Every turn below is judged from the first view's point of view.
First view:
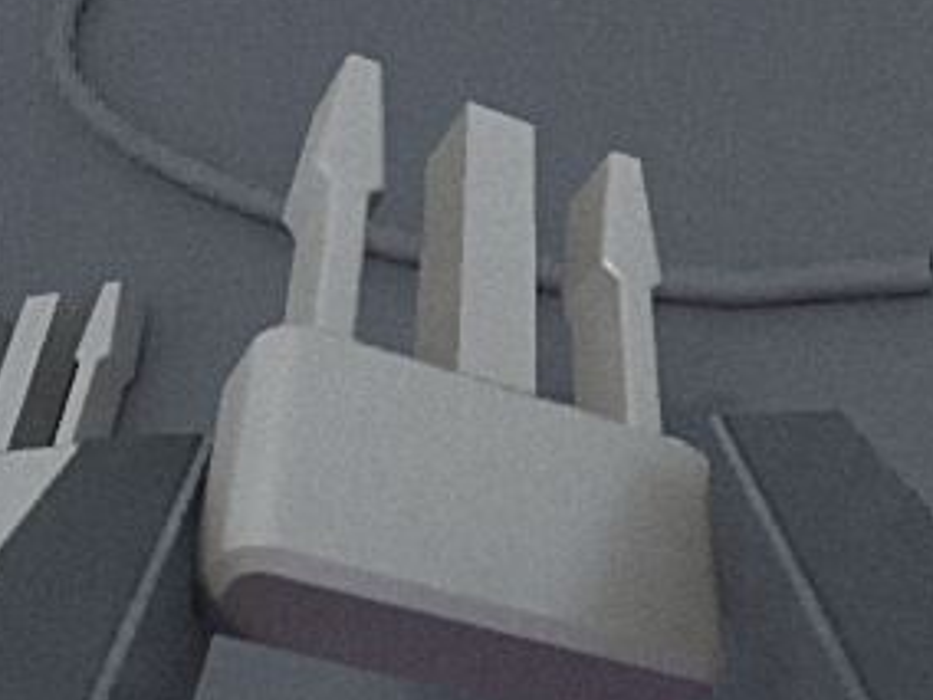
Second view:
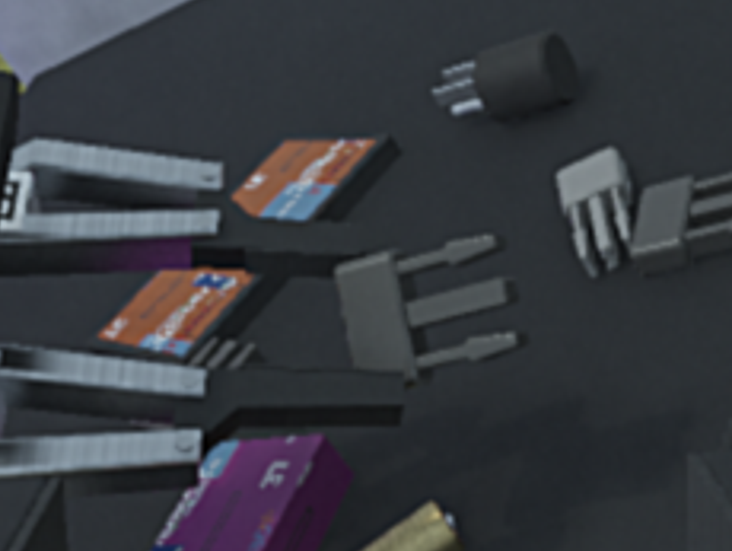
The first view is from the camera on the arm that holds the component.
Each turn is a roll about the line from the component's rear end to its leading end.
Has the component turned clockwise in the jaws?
Yes
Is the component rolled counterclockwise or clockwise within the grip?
Clockwise
